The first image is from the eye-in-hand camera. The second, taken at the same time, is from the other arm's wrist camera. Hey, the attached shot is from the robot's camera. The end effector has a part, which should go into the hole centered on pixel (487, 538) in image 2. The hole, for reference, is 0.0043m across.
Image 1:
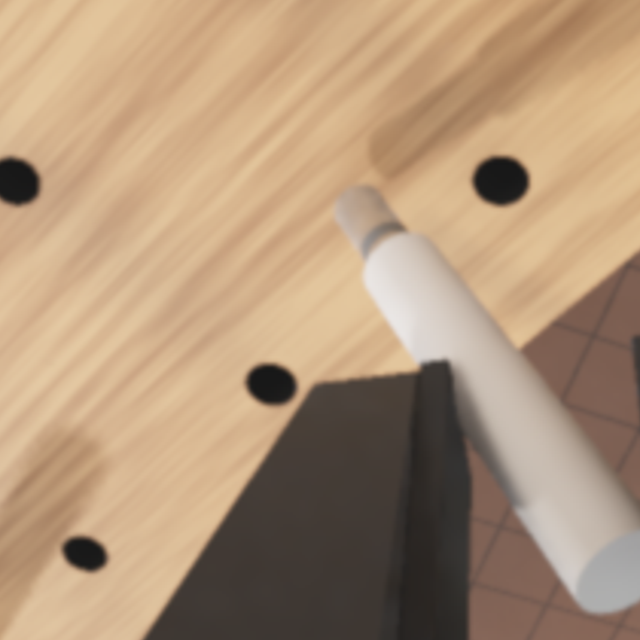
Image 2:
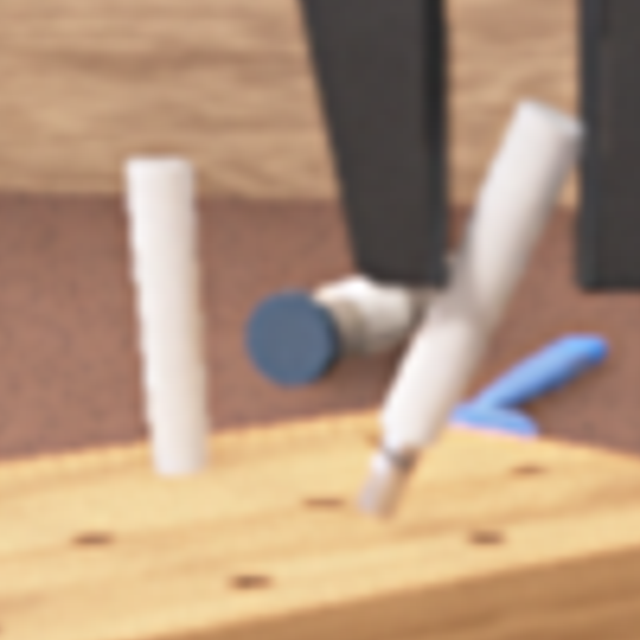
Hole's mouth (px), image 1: (501, 181)
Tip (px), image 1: (356, 204)
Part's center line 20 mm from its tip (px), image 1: (471, 362)
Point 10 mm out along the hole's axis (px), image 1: (496, 249)
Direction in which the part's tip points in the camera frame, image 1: [-0.47, -0.58, 0.67]
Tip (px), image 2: (374, 510)
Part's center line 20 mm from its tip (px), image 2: (461, 323)
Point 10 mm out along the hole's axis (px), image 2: (482, 433)
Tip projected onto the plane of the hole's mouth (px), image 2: (375, 540)
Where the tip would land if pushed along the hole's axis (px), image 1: (360, 186)
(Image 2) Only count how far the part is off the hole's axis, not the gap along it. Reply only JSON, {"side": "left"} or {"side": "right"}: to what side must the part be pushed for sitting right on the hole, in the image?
{"side": "right"}
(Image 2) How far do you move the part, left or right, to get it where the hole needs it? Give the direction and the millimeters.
11 mm right
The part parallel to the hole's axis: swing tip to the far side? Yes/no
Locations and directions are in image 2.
No
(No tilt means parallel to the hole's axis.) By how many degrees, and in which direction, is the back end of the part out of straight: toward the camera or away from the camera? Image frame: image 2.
10.2°, toward the camera
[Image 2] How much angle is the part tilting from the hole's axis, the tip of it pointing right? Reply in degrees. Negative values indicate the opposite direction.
-26.3
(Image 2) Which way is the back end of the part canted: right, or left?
It's canted right.
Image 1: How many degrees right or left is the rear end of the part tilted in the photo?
28.0° right.
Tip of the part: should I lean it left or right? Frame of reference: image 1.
Right.
